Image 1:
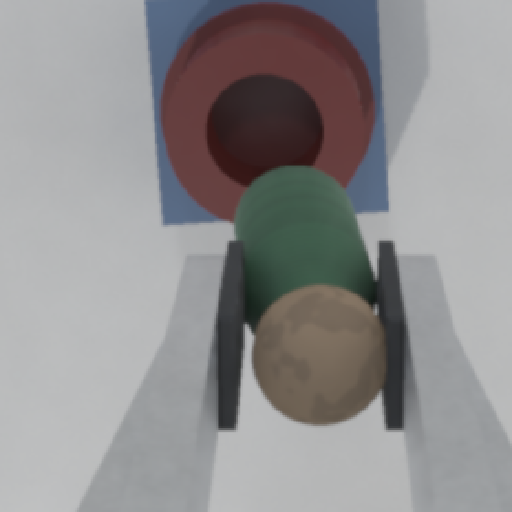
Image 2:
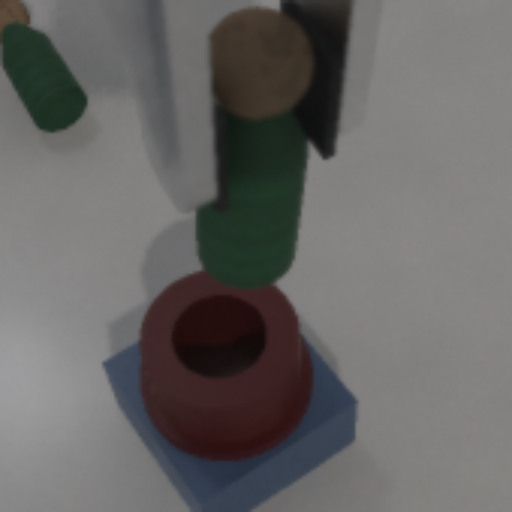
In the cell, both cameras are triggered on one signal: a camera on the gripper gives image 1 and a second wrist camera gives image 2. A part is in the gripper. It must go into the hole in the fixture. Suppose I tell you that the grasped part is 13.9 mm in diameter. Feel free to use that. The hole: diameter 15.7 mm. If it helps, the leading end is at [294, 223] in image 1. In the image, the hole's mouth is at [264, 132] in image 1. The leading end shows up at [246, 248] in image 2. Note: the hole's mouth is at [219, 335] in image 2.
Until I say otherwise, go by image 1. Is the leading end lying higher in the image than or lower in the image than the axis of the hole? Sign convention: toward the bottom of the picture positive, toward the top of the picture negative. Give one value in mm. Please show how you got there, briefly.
Leading end at [294, 223], hole at [264, 132]
Gap along the axis ≈ 28.3 mm
Pushed straight in, it lands at [296, 166]
Its miss has a component of 34.3 px toward the bottom of the picture
Scale that way ≈ 7.36 px/mm
Offset = 34.3 / 7.36 = 4.7 mm
=> 4.7
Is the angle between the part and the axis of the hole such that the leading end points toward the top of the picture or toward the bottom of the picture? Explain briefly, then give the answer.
Leading end at [294, 223]
30 mm back along its center line: [314, 322]
If it were straight, that would be at [291, 307]
The difference has a component of 15.9 px toward the bottom of the picture
At about 10.14 px/mm, that's 15.9 / 10.14 = 1.6 mm
Its rear end leans asin(1.6 / 30) = 3° that way, so its leading end points toward the top of the picture
=> Up
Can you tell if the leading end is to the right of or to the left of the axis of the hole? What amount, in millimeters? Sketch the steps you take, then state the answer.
Leading end at [294, 223], hole at [264, 132]
Gap along the axis ≈ 28.3 mm
Pushed straight in, it lands at [296, 166]
Its miss has a component of 32.1 px right
Scale that way ≈ 7.52 px/mm
Offset = 32.1 / 7.52 = 4.3 mm
=> 4.3 mm right
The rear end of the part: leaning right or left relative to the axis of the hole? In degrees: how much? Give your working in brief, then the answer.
Leading end at [294, 223]
30 mm back along its center line: [314, 322]
If it were straight, that would be at [291, 307]
The difference has a component of 23.0 px right
At about 10.5 px/mm, that's 23.0 / 10.5 = 2.2 mm
Its rear end leans asin(2.2 / 30) = 4° that way, so its leading end points left
=> 4 degrees right
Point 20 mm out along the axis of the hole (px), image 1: [259, 166]
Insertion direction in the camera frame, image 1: [0.00, -0.13, 0.99]
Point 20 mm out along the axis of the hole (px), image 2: [208, 270]
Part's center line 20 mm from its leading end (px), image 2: [251, 160]
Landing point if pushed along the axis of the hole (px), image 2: [256, 344]
